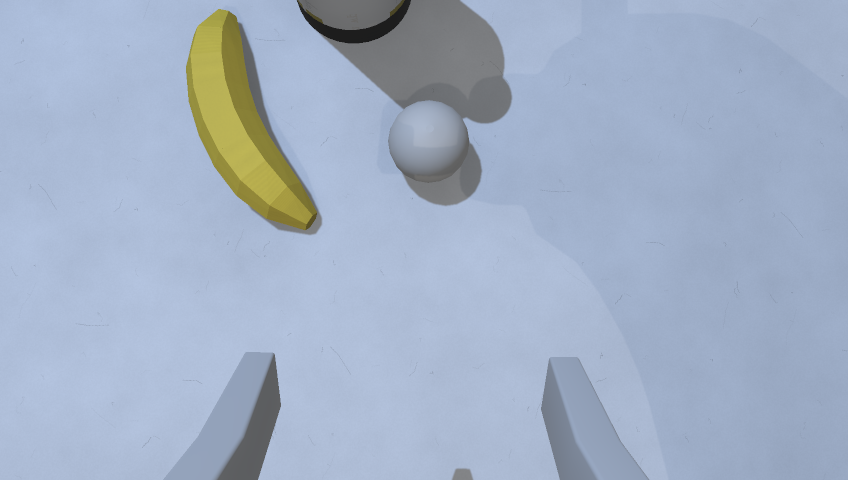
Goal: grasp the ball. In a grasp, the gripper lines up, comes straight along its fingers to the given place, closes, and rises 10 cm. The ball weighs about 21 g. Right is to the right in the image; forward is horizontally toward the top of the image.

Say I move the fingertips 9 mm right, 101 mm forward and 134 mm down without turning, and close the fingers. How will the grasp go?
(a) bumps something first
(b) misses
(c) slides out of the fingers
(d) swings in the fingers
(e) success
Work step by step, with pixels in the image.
Open fingertips: (369, 140) and (494, 142)
Their height above the table: 25 mm
Way in: clear.
The fingers overlap it by 15 mm from their tips.
Width at the pads: 38 mm
Once gripped, the pads press on it about 15° from head-on.
Weight: about 21 g
Center of mass: (428, 142)
The pads can hold that.
Answer: e

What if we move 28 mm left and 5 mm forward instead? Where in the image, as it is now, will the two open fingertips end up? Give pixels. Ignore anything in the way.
(158, 356) and (425, 360)

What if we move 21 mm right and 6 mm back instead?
(368, 408) and (635, 411)

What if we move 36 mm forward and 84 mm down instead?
(333, 262) and (491, 265)

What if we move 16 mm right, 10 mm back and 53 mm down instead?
(367, 394) and (557, 397)
